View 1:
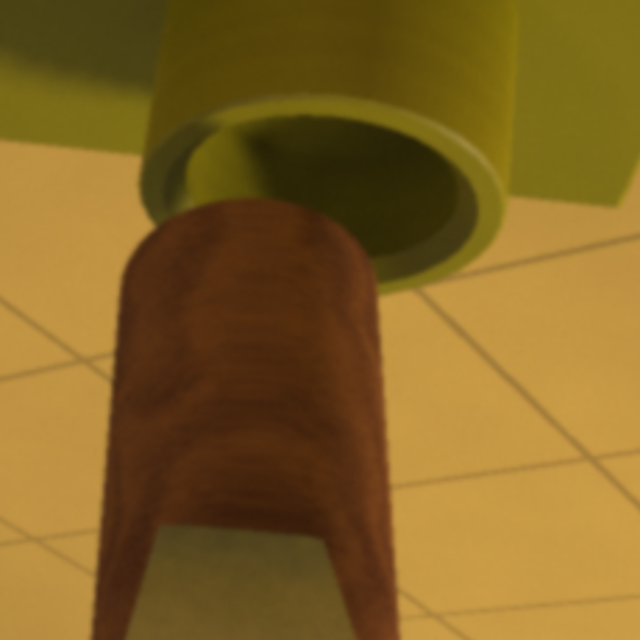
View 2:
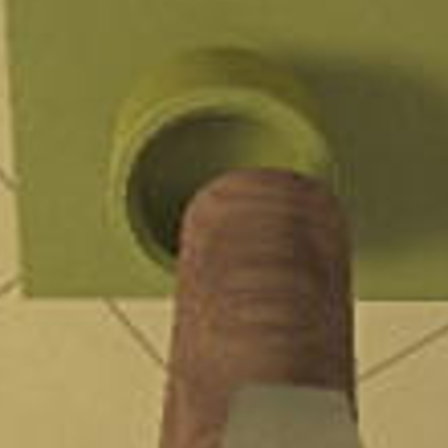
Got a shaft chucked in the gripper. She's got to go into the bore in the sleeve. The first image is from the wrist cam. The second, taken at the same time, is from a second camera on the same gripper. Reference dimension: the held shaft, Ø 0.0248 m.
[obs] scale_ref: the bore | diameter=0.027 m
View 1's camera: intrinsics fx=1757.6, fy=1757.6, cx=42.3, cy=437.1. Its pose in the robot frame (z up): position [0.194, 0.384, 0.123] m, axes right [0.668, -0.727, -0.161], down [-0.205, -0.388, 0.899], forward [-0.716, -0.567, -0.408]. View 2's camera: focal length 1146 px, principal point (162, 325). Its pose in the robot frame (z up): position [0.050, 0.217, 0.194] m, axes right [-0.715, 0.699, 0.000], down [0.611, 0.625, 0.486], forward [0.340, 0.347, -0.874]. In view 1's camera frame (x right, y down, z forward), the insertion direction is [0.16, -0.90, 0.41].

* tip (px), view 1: (247, 297)
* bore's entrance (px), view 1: (318, 207)
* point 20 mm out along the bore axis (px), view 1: (297, 386)
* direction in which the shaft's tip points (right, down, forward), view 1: [0.09, -0.73, 0.68]
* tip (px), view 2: (266, 232)
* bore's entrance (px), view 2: (223, 200)
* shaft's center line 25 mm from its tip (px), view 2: (261, 358)
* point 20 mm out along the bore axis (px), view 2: (230, 254)
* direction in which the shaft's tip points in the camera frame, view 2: [0.09, -0.73, 0.68]
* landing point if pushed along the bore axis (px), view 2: (260, 202)
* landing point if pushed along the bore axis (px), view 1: (260, 199)

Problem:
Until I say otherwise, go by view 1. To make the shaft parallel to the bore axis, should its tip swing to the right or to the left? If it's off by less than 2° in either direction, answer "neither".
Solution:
right

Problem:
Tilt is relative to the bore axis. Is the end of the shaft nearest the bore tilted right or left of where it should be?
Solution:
left

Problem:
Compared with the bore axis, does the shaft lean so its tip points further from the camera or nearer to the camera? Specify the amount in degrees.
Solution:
further, 18°

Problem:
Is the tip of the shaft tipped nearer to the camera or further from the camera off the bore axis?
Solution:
further

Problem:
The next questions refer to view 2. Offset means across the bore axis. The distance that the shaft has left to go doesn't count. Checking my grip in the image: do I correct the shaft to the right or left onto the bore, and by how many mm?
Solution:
Left, 5.6 mm

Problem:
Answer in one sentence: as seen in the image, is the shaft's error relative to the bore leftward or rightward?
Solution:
Its error is rightward.
